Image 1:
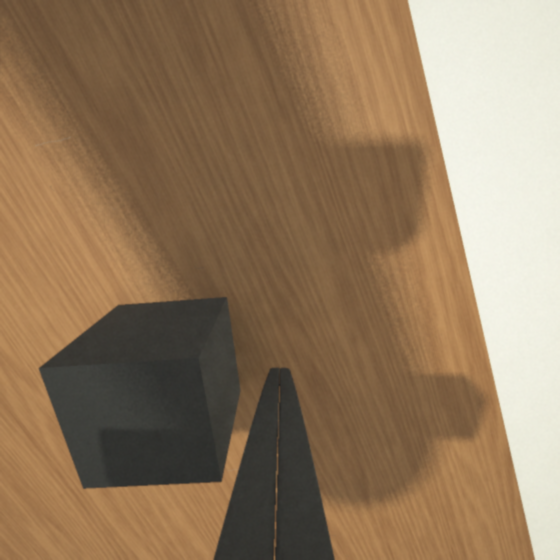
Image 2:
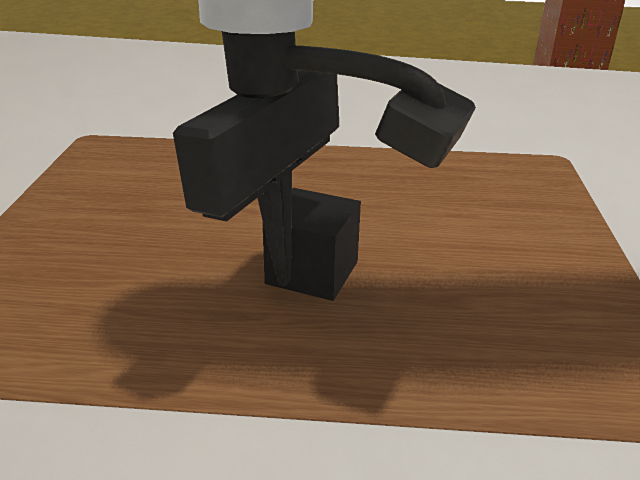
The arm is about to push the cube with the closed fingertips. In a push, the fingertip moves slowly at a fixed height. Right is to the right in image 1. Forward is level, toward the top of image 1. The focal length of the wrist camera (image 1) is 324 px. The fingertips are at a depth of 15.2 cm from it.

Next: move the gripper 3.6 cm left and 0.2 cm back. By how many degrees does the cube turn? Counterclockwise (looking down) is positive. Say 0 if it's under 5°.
0

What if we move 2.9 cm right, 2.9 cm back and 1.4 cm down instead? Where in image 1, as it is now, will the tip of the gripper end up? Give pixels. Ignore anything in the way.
(334, 403)

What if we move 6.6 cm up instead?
(275, 511)

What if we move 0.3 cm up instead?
(279, 374)

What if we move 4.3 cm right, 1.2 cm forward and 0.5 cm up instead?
(377, 354)

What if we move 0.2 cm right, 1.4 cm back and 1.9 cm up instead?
(283, 424)

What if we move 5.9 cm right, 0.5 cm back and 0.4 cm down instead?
(403, 377)

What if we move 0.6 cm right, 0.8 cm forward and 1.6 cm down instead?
(293, 339)
